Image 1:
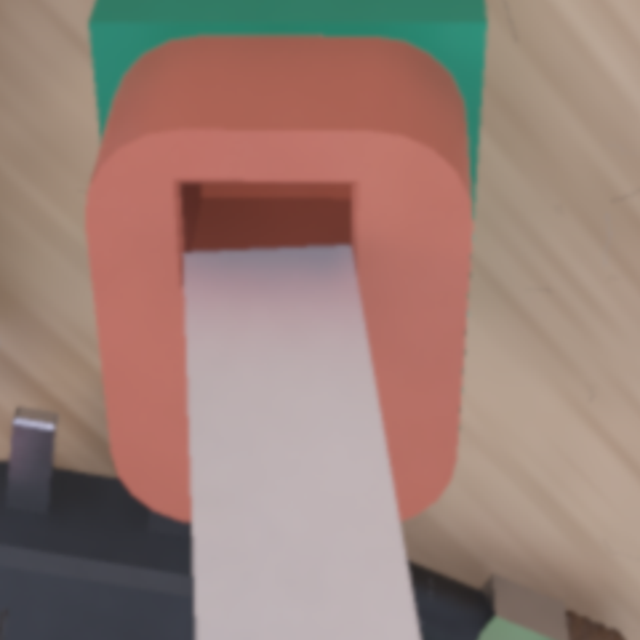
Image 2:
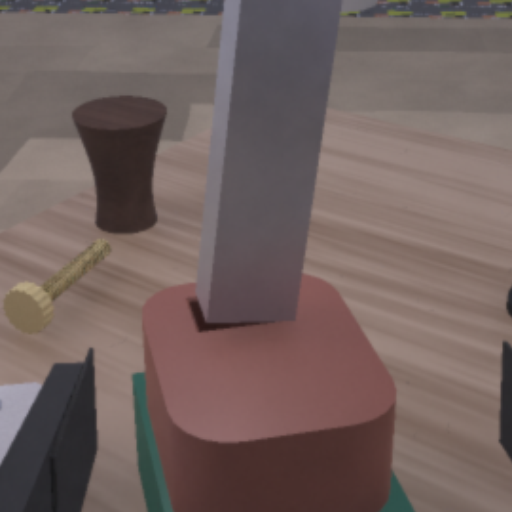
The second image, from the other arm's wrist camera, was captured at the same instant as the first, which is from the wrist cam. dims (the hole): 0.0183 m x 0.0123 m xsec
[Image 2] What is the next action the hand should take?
Tilt the held piece's tail end 7° left, pivoting on its tip. Move the held piece 0.14 cm left and 0.50 cm farther from the camera. Then push it straight in.
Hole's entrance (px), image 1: [266, 237]
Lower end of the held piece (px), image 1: [268, 296]
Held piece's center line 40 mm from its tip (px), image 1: [293, 544]
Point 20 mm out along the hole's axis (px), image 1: [254, 344]
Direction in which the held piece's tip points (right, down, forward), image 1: [-0.06, -0.68, 0.74]
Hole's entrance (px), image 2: [237, 308]
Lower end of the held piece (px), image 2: [244, 306]
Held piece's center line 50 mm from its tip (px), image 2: [274, 63]
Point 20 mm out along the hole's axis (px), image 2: [236, 220]
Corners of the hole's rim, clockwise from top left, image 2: [188, 299], [273, 288], [288, 318], [199, 330]
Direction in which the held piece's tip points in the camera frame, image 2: [-0.09, 0.91, 0.41]
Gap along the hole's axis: 0.36 cm
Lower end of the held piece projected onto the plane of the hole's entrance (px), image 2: [244, 321]
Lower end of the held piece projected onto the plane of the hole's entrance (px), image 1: [270, 278]
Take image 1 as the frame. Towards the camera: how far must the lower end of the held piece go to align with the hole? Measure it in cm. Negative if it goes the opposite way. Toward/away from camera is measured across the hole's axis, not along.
0.51
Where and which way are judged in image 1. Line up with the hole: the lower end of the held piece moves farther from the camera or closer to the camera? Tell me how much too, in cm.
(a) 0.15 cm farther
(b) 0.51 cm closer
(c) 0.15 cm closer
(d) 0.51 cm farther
b
